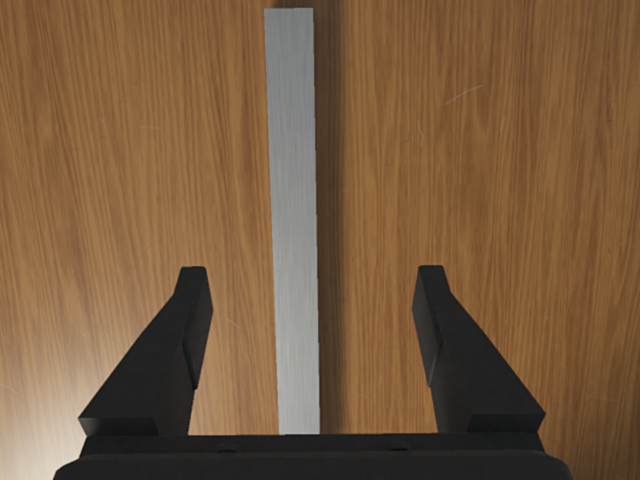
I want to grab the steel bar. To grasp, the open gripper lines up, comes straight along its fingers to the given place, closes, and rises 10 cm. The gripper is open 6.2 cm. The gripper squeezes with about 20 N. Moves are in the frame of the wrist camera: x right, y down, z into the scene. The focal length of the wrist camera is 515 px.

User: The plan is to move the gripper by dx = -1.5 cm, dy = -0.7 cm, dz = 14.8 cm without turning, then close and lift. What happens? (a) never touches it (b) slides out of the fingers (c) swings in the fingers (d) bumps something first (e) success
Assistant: e

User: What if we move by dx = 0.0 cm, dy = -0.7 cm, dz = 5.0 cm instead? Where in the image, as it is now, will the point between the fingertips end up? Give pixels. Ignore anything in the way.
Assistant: (314, 260)

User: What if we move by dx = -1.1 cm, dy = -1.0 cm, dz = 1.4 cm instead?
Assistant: (280, 254)

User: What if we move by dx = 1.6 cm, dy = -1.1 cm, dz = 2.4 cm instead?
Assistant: (358, 251)

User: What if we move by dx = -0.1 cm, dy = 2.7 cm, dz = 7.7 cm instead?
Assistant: (313, 332)
